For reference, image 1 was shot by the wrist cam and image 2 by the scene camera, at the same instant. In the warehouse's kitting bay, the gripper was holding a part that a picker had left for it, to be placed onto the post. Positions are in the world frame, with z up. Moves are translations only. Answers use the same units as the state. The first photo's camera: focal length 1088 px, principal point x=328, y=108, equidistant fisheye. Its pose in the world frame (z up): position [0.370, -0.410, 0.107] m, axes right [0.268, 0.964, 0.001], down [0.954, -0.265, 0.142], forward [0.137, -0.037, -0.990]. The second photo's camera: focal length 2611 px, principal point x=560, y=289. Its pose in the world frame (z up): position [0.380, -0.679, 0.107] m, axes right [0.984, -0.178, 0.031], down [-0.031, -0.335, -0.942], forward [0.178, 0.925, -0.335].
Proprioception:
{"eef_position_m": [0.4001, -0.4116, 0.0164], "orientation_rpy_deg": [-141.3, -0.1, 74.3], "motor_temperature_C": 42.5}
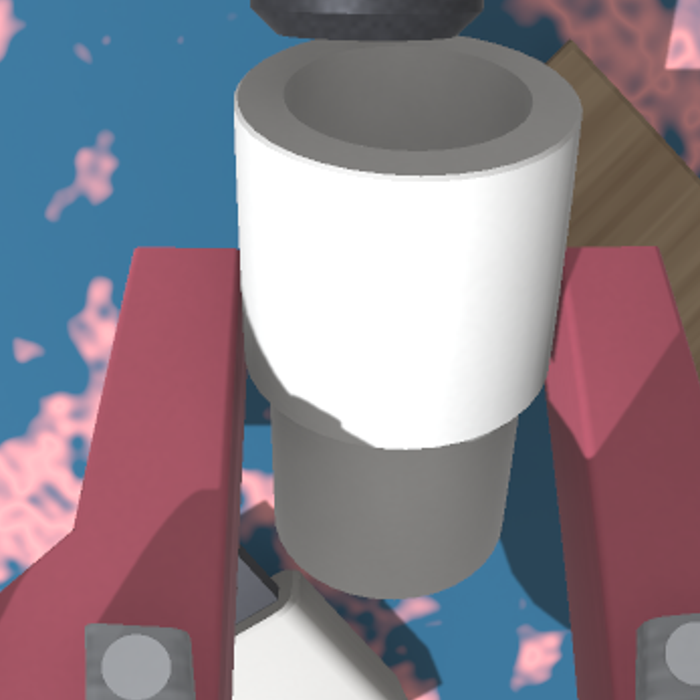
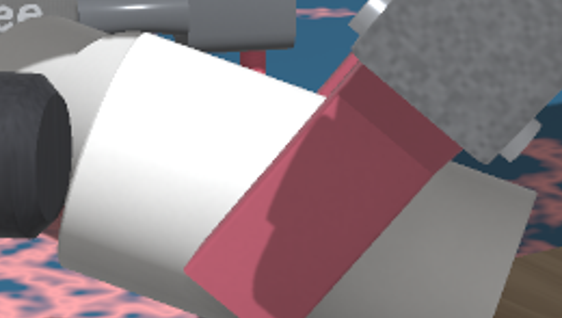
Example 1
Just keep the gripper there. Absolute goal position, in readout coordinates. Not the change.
[0.4001, -0.4116, 0.0164]
